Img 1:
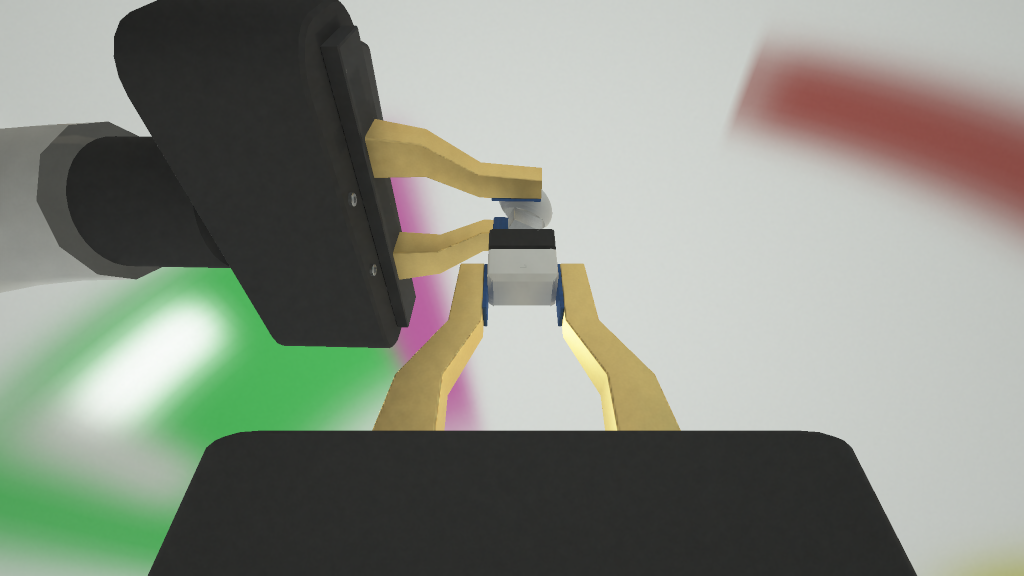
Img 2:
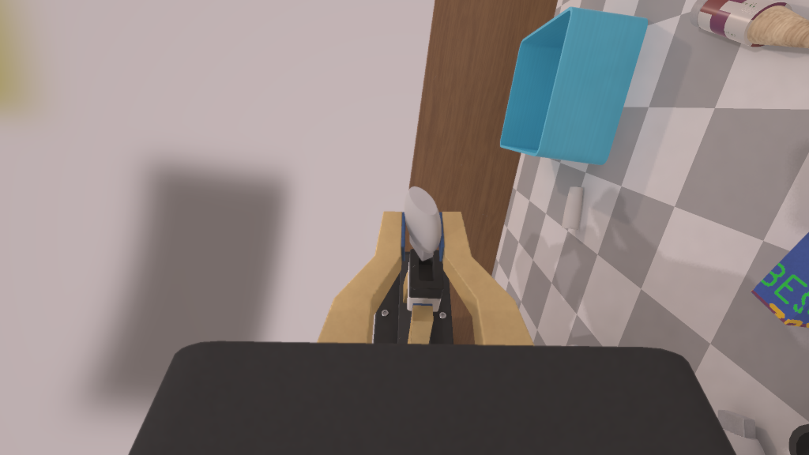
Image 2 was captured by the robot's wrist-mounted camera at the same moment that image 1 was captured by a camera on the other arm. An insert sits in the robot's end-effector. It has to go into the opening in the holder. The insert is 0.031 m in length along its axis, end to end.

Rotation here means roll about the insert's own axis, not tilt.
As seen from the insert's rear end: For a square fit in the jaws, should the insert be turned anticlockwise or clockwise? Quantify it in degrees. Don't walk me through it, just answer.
Clockwise, 27°
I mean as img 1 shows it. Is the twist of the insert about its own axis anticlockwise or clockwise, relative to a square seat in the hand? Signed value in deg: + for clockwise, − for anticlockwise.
+27
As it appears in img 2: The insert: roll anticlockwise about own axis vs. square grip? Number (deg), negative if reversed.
+27
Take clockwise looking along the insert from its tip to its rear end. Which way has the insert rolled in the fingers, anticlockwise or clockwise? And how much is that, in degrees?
Clockwise, 27°
